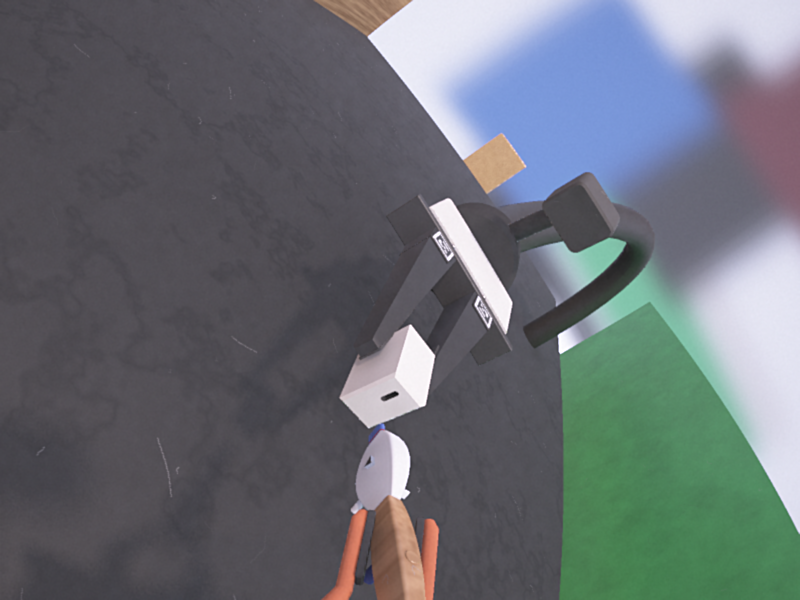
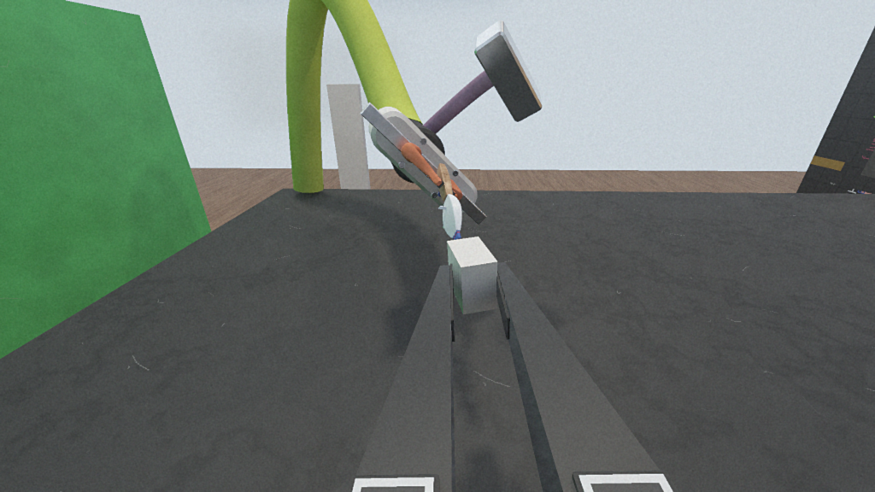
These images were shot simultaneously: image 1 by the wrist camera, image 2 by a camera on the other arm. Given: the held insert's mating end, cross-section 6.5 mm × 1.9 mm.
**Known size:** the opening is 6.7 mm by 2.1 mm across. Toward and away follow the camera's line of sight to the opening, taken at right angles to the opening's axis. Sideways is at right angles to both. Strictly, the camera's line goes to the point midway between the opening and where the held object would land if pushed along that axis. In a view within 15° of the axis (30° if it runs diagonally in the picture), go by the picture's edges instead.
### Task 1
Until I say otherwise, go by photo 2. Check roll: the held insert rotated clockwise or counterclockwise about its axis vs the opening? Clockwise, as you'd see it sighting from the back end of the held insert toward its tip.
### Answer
Counterclockwise
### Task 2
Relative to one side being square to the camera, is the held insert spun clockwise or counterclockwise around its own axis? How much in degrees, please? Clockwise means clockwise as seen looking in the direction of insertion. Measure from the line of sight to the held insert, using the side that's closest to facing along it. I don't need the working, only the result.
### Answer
29° counterclockwise
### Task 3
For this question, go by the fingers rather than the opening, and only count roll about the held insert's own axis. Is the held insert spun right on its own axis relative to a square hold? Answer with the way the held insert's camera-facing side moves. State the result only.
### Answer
No
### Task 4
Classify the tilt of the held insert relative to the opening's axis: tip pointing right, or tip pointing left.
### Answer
Left
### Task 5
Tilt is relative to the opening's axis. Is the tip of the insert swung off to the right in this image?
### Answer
No.
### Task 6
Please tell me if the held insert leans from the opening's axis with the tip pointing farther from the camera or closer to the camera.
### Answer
Farther
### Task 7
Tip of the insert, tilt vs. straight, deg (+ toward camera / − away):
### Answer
-20°
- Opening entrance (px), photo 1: (389, 396)
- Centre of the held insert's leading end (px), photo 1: (376, 431)
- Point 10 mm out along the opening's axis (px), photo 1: (383, 418)
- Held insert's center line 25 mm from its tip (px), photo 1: (383, 482)
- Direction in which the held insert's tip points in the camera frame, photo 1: [-0.11, -0.21, 0.97]
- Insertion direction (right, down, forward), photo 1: [0.18, -0.48, 0.86]
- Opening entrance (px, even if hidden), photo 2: (465, 251)
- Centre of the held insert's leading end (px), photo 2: (457, 241)
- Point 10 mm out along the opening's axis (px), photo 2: (460, 242)
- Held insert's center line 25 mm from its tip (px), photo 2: (450, 209)
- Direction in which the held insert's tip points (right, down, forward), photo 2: [0.13, 0.74, -0.66]
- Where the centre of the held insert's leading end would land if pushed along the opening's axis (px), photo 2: (465, 253)
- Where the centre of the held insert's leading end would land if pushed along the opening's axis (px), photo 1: (386, 398)
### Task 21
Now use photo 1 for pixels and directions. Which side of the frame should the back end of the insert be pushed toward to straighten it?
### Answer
Left
